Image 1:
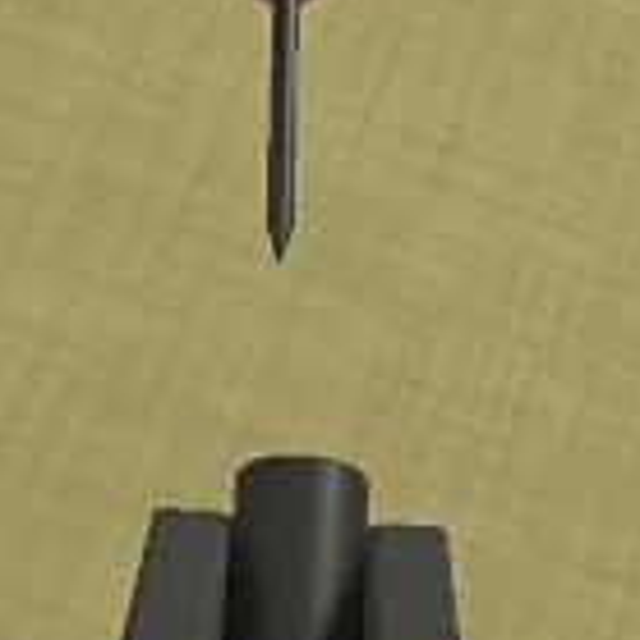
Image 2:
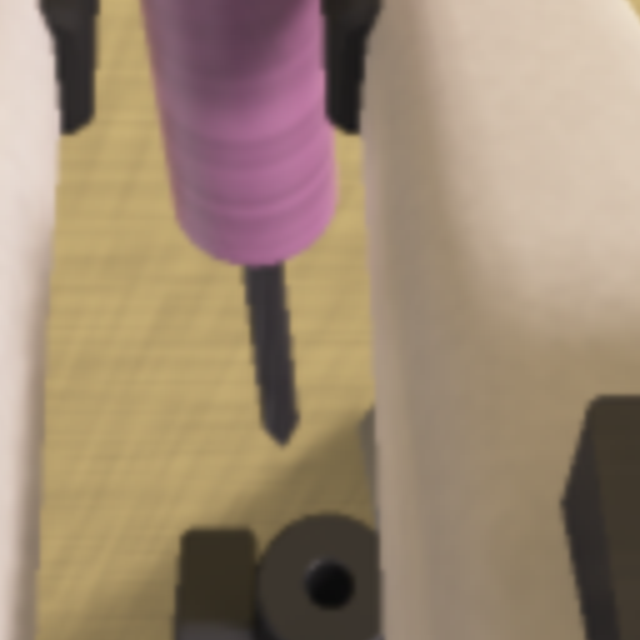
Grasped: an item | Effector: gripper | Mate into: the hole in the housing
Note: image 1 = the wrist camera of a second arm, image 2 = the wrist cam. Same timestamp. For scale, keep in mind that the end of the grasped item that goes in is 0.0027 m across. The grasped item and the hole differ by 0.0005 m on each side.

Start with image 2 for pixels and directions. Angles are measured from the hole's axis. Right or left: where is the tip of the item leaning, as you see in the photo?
right
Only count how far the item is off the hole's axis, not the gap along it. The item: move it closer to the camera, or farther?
Closer
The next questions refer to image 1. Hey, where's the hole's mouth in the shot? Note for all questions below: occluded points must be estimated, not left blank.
(302, 477)
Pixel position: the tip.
(279, 262)
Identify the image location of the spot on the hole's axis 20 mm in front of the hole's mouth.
(315, 270)
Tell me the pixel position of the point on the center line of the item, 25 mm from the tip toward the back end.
(284, 41)
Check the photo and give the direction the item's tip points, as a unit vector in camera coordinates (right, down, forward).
[-0.03, 0.88, -0.47]
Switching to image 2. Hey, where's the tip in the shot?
(282, 445)
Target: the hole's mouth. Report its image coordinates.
(329, 583)
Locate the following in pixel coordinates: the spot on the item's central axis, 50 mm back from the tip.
(235, 23)
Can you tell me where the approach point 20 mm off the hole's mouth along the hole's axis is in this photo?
(331, 468)
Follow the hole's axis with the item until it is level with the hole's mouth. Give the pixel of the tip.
(284, 568)
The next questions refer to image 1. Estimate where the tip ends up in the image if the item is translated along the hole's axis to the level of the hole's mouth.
(262, 479)
